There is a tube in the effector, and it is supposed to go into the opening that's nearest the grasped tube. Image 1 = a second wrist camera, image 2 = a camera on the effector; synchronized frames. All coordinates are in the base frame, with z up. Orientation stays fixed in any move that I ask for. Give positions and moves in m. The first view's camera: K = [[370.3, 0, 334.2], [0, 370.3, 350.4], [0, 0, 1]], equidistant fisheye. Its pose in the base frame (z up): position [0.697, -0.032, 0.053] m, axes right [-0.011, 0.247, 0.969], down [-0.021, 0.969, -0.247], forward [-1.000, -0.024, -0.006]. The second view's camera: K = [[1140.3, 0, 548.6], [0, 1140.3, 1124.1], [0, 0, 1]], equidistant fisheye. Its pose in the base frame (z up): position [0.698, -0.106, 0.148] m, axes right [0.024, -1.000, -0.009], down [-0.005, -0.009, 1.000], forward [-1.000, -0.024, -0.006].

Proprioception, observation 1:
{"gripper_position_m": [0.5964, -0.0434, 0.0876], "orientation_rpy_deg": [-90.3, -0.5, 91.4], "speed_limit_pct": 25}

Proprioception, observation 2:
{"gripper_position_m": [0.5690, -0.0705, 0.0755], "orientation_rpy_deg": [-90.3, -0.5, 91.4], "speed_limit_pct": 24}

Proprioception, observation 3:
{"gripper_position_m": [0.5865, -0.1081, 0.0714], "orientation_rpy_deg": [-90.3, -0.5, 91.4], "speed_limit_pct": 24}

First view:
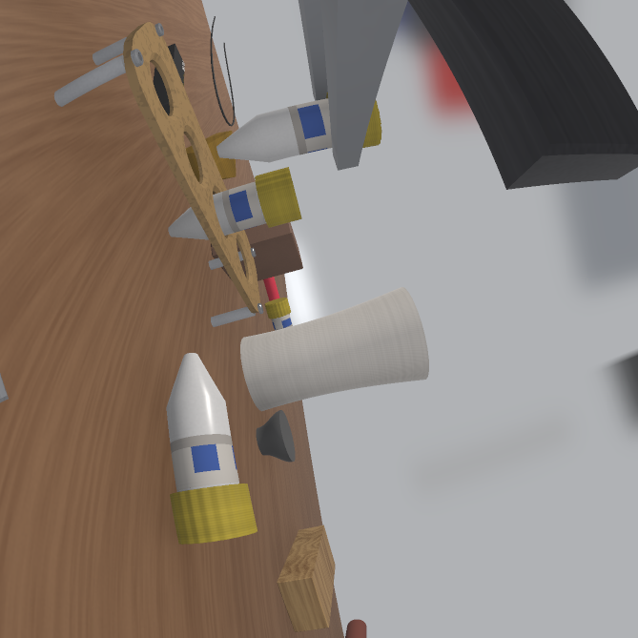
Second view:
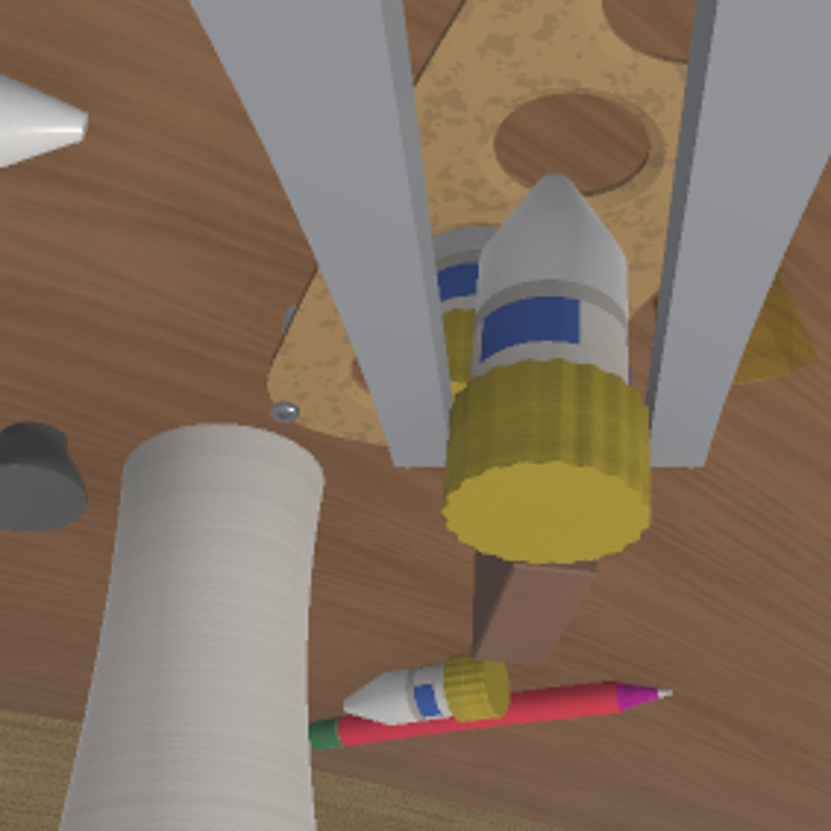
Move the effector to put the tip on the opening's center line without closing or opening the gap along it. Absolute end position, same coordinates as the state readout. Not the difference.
[0.5854, -0.1102, 0.0714]
